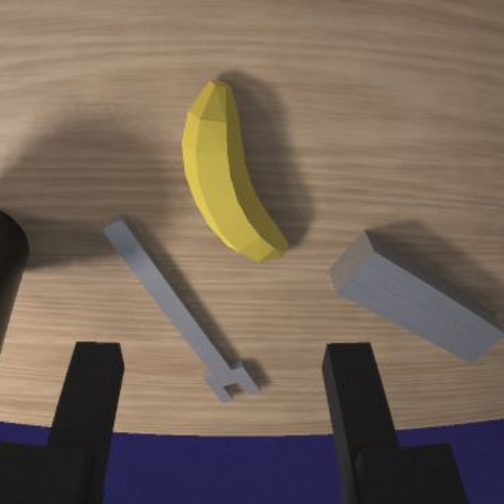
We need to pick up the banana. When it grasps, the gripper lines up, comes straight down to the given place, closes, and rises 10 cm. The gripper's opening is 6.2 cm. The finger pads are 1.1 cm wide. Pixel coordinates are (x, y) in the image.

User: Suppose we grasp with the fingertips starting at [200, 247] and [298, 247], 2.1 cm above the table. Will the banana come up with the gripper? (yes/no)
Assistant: no
